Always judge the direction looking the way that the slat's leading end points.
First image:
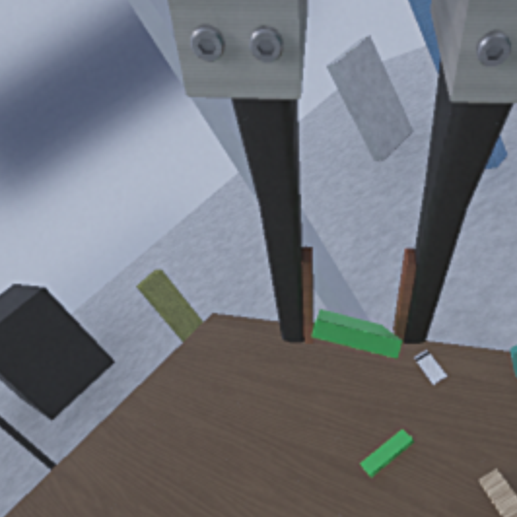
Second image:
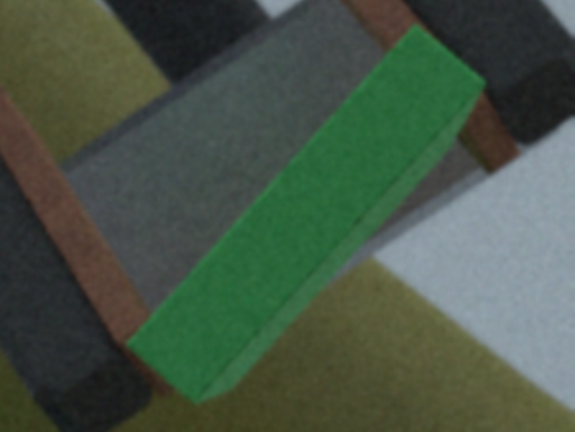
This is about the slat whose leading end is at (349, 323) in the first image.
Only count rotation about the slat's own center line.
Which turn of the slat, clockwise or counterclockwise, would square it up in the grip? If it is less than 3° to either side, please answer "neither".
counterclockwise
